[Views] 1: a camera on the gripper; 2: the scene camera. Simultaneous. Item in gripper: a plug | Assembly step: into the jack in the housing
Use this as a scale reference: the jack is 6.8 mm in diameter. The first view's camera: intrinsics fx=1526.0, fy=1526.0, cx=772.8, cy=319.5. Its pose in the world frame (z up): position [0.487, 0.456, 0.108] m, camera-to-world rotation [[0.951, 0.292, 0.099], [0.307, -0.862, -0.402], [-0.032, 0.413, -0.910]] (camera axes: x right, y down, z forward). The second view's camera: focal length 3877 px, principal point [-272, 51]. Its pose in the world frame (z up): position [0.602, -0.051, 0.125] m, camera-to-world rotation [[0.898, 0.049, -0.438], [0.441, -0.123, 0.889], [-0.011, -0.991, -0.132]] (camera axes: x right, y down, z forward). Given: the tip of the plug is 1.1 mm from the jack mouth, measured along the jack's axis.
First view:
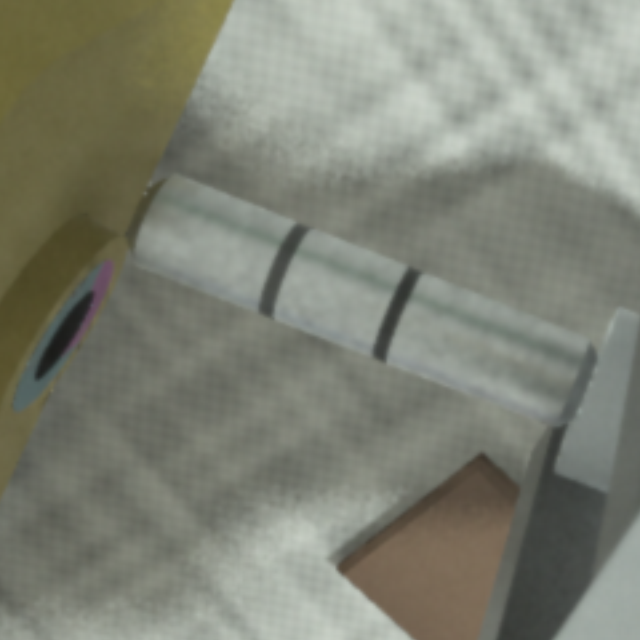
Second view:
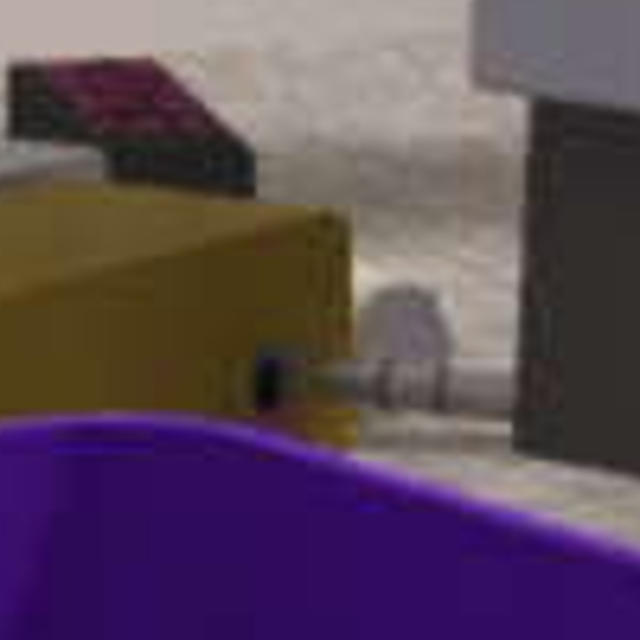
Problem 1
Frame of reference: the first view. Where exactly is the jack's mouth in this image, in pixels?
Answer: [64, 335]

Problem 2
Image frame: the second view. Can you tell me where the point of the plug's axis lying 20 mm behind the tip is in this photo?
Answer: [471, 394]

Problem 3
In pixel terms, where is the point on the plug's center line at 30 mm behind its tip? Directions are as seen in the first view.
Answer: [585, 388]

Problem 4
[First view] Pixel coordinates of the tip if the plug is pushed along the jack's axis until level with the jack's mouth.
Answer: [126, 205]

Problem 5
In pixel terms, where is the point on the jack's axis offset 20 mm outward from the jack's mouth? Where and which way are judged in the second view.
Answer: [409, 408]

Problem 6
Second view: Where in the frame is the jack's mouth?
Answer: [268, 386]

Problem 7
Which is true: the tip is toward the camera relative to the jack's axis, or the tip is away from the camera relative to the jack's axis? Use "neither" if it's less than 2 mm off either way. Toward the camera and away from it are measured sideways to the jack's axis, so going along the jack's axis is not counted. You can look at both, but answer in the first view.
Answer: Toward

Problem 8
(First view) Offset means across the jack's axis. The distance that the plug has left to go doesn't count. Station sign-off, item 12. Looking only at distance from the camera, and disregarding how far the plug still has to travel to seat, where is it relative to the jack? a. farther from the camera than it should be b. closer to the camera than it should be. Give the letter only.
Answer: b

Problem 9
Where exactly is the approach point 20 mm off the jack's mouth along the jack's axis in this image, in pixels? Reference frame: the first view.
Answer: [340, 479]

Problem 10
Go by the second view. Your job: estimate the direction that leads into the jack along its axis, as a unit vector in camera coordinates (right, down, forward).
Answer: [-0.77, -0.08, 0.64]

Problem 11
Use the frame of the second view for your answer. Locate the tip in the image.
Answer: [320, 378]

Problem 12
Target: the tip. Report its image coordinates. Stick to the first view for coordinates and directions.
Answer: [143, 214]

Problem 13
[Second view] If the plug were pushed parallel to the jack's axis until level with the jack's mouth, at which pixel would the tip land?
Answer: [312, 377]

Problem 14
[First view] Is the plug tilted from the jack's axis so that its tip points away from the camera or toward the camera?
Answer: Away

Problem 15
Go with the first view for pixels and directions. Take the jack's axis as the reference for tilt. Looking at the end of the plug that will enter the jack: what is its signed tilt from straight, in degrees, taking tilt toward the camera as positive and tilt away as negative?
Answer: -5.0°

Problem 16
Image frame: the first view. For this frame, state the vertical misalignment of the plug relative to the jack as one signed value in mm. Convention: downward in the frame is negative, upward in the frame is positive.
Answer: +9 mm

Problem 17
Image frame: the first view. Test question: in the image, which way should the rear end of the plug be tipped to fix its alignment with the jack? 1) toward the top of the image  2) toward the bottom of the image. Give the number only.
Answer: 2

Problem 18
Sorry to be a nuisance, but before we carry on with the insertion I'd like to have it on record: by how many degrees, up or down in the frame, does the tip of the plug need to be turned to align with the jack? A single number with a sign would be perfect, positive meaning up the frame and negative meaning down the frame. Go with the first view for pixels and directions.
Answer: +7.1°

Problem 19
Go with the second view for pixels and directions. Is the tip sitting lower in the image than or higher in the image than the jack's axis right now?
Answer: Higher

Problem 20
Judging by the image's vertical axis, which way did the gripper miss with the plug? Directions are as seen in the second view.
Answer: Up

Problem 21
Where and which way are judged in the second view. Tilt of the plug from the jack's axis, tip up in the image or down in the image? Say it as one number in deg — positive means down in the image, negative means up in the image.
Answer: 2.5

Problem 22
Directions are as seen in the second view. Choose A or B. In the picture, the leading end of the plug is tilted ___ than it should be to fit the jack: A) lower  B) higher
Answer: A
